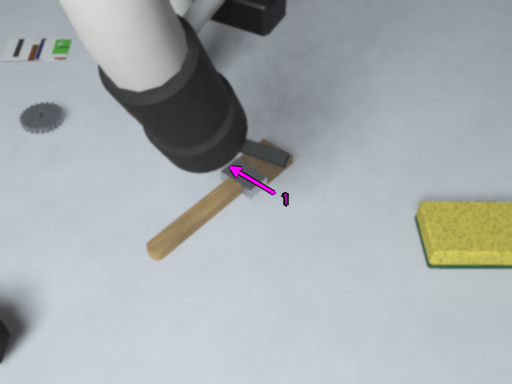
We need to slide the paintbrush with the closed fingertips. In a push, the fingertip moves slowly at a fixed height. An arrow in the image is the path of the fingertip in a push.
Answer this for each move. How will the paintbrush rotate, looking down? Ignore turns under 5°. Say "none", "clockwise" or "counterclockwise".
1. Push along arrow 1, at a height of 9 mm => counterclockwise
